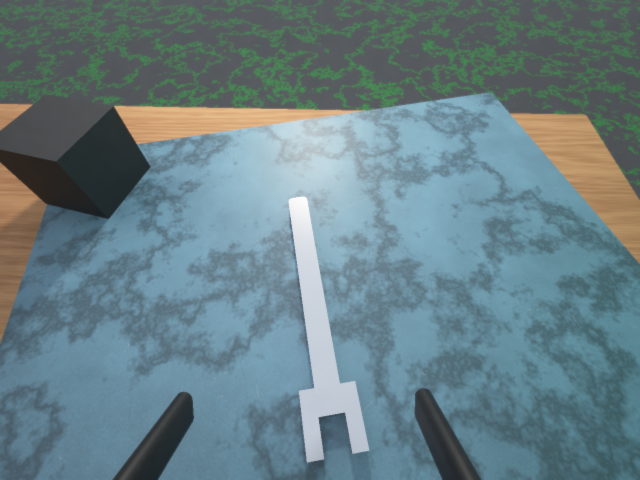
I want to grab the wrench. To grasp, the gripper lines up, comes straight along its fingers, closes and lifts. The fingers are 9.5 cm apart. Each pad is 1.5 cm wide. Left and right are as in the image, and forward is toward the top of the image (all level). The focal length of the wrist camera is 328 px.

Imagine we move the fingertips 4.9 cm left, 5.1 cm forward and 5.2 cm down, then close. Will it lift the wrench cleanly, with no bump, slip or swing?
No

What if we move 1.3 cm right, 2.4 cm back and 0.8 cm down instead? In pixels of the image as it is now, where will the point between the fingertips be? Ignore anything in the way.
(335, 470)

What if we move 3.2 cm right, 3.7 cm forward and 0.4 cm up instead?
(370, 318)

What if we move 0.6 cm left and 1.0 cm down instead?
(291, 407)

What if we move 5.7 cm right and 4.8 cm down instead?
(412, 416)

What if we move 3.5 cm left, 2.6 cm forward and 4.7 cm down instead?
(252, 367)

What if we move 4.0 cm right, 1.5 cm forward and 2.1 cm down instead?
(386, 378)

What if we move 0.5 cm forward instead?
(304, 391)

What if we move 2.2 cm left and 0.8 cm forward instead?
(256, 384)
